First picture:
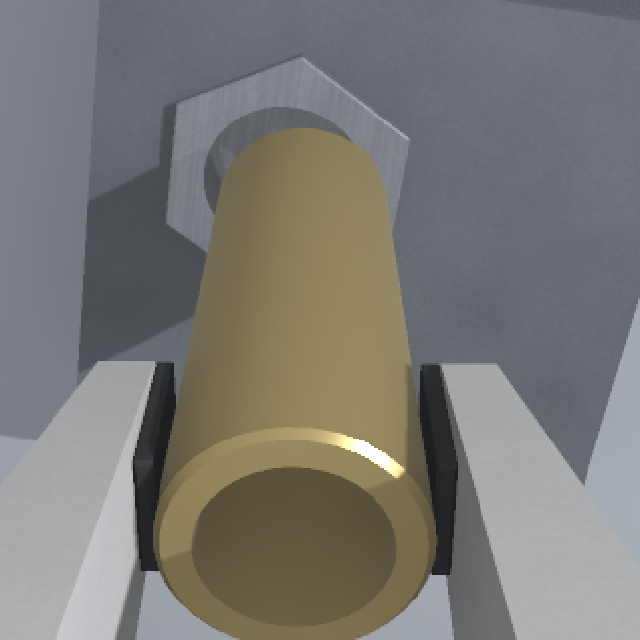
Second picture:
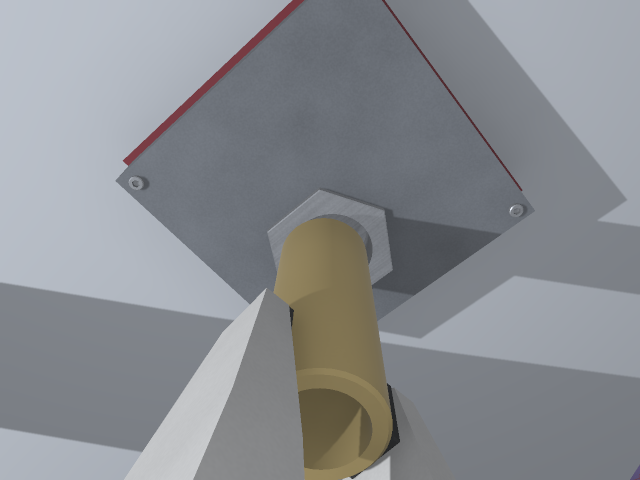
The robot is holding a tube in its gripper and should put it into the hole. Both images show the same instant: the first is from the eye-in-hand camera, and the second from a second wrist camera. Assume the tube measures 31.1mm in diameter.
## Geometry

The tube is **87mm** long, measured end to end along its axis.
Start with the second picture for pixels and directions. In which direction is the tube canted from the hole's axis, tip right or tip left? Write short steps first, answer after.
Tip at (323, 258)
50 mm back along its center line: (322, 334)
If it were straight, that would be at (331, 342)
The difference has a component of 8.6 px left
At about 3.59 px/mm, that's 8.6 / 3.59 = 2.4 mm
Its rear end leans asin(2.4 / 50) = 3° that way, so its tip points right
Answer: Right
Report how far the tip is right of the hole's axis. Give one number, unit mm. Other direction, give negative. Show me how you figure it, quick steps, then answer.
Tip at (323, 258), hole at (331, 251)
Gap along the axis ≈ 10.5 mm
Pushed straight in, it lands at (322, 245)
Its miss has a component of 7.9 px left
Scale that way ≈ 2.62 px/mm
Offset = 7.9 / 2.62 = 3.0 mm
Answer: -3.0
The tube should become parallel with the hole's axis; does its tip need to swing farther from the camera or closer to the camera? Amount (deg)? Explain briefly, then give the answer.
If it were straight, the tube would be seen about 28° from end-on
It's seen about 25° from end-on
Its rear end leans 28 - 25 = 3° closer to the camera, so its tip points farther from the camera
Answer: 3° closer
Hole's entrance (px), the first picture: (284, 183)
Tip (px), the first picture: (302, 206)
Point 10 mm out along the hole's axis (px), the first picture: (278, 205)
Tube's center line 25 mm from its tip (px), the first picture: (301, 272)
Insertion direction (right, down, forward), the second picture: [-0.03, -0.43, 0.90]
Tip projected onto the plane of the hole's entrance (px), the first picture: (307, 183)
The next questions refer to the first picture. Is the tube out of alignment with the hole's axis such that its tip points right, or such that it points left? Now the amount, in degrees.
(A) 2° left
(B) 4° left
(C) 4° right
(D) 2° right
B
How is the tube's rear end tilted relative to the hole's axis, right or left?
Right
